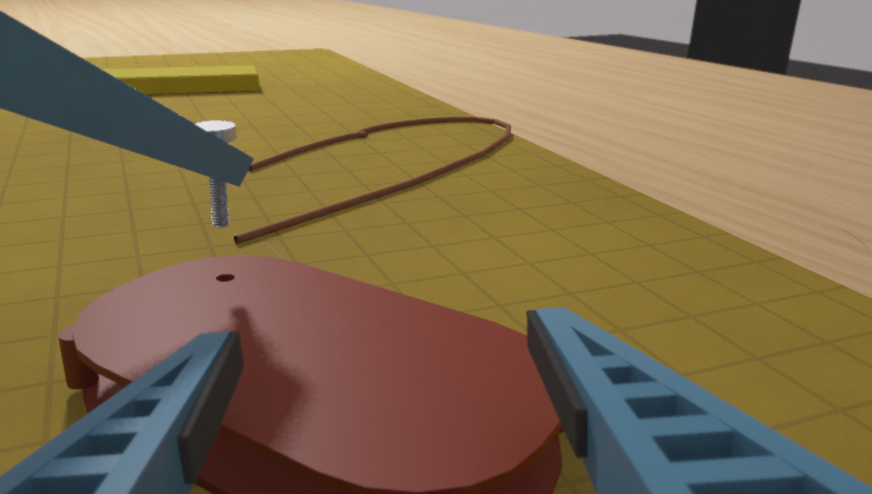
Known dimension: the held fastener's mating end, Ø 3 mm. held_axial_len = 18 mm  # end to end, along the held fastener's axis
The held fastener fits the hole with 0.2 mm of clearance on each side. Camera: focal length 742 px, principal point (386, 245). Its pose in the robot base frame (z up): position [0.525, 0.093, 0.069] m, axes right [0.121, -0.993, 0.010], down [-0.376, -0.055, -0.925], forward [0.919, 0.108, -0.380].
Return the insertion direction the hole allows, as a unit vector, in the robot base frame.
[0.00, 0.00, -1.00]
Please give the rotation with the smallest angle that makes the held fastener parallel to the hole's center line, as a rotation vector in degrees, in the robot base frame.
[0, 0, 0]
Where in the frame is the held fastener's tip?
(221, 225)
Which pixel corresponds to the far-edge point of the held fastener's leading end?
(220, 222)
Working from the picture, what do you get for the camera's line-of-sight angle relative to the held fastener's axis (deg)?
70°
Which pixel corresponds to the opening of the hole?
(225, 277)
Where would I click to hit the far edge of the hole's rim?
(225, 273)
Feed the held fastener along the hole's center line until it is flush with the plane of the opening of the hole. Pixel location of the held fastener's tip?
(225, 277)
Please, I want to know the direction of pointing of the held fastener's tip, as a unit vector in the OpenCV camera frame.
[-0.01, 0.92, 0.38]
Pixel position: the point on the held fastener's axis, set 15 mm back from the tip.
(214, 141)
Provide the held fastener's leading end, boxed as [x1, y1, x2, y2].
[212, 222, 229, 228]
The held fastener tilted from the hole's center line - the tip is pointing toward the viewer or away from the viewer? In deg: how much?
0°
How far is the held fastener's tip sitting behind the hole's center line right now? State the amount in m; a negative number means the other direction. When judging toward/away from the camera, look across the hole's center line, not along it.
0.0000
